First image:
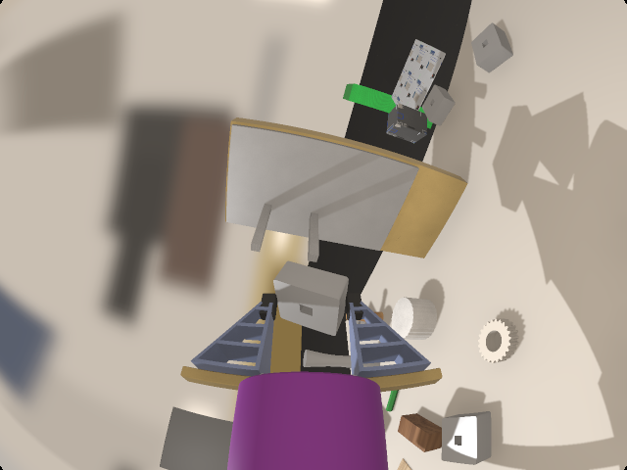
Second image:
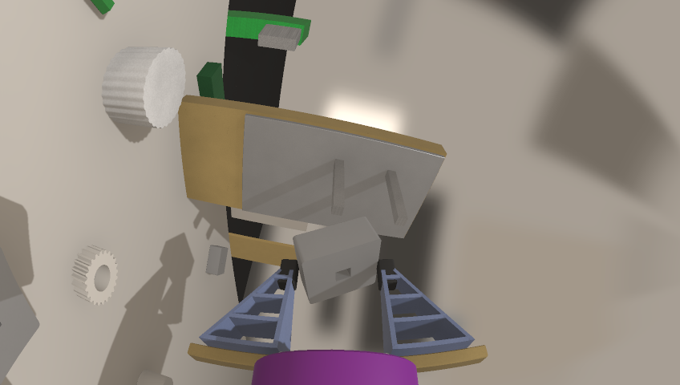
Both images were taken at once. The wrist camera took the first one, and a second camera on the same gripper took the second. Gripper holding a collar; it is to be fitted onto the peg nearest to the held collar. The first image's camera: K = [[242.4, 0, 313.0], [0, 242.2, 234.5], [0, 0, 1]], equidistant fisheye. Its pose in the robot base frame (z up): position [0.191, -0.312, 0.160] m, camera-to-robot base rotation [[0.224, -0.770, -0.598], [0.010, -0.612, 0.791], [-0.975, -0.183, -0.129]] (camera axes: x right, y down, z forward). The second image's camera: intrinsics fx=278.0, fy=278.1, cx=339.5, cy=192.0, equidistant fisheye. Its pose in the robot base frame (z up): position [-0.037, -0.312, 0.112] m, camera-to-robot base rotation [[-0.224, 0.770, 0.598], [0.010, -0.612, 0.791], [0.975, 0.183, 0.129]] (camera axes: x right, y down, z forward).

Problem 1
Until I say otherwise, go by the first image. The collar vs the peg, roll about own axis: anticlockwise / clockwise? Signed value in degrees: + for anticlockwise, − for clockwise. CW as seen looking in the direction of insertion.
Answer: 14
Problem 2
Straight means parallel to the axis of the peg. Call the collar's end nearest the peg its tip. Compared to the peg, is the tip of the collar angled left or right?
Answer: Right.
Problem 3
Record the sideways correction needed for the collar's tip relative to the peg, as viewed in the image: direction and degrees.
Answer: Left, 22°
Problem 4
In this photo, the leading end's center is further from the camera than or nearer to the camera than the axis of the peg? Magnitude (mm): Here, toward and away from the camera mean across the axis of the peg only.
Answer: 1.3 mm nearer
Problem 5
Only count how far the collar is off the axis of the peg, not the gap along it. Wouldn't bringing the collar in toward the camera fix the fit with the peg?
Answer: No
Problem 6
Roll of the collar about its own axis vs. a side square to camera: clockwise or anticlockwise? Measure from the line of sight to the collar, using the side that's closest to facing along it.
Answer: Anticlockwise
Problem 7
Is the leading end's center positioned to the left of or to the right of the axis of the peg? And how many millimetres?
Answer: 2.6 mm right
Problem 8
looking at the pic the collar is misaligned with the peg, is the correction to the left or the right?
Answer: to the left
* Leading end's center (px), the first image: [316, 290]
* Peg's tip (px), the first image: [313, 258]
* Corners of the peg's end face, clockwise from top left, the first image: [309, 253], [318, 255], [316, 262], [307, 260]
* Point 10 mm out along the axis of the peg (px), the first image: [312, 268]
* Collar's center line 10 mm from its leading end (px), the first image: [310, 301]
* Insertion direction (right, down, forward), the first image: [0.01, -0.61, 0.79]
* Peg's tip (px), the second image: [337, 210]
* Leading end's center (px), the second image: [331, 250]
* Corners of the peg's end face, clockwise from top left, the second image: [333, 205], [344, 207], [341, 215], [331, 213]
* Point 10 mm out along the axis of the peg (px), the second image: [337, 222]
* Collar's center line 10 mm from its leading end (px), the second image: [338, 264]
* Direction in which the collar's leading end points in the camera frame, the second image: [-0.36, -0.58, 0.73]
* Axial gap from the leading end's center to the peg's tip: 30.7 mm
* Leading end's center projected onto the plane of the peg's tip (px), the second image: [333, 212]
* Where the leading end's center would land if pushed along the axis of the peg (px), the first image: [316, 256]
